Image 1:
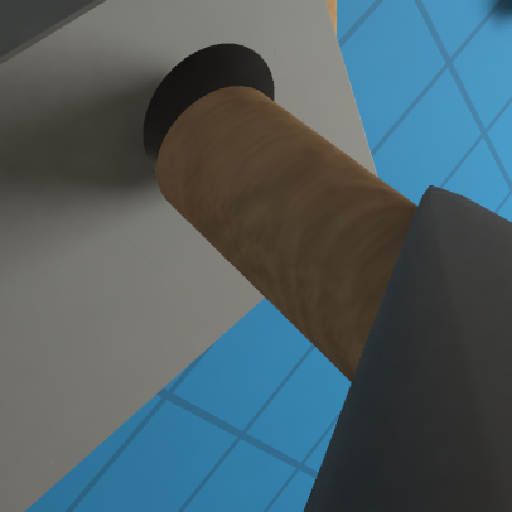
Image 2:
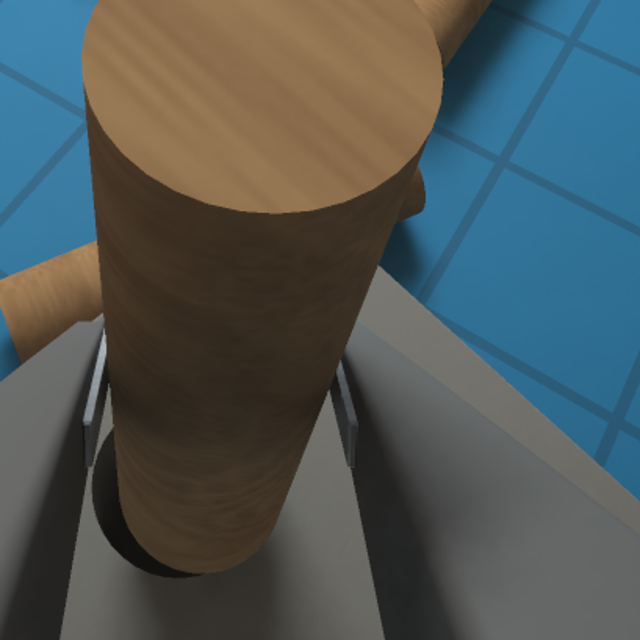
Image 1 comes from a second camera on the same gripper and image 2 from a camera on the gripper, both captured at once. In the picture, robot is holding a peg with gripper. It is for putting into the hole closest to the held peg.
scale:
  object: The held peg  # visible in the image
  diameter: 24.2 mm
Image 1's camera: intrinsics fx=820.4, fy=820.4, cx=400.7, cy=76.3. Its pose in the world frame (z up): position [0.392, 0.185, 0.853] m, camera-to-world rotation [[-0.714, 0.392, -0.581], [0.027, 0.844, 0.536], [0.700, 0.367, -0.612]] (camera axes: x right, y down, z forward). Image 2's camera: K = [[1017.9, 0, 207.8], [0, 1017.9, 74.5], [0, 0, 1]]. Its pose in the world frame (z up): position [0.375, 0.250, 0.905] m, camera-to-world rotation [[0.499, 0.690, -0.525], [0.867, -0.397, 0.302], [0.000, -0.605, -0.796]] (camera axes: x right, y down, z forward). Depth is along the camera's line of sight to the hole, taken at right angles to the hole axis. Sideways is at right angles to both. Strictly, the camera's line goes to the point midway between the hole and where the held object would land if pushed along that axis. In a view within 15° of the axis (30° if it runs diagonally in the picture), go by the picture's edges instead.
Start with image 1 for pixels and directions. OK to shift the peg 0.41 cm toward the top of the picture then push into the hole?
No. Tilt the peg's tail end 2.5 degrees toward the top of the picture, pivoting on its leading end. Then make that move, and guide it straight in.
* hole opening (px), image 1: [212, 115]
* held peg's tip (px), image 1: [220, 149]
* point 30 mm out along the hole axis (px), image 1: [319, 190]
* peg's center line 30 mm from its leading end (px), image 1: [330, 242]
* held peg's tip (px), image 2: [201, 484]
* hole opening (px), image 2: [179, 481]
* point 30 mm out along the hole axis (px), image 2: [174, 416]
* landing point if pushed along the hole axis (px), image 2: [201, 498]
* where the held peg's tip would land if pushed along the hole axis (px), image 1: [196, 131]
